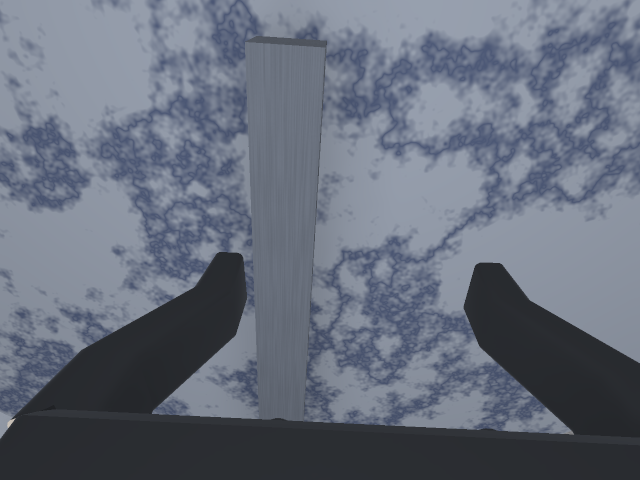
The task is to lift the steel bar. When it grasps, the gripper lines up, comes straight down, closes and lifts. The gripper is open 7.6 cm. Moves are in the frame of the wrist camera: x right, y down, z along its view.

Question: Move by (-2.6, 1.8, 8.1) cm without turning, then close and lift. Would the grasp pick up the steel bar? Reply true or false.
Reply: true

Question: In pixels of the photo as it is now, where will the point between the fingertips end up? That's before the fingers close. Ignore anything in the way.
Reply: (295, 299)

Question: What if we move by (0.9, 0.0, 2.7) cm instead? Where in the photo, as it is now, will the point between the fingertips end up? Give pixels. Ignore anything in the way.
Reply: (371, 275)

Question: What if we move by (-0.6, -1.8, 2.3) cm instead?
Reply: (335, 230)

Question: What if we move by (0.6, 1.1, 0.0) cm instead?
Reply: (372, 316)

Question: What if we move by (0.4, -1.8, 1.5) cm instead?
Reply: (364, 230)
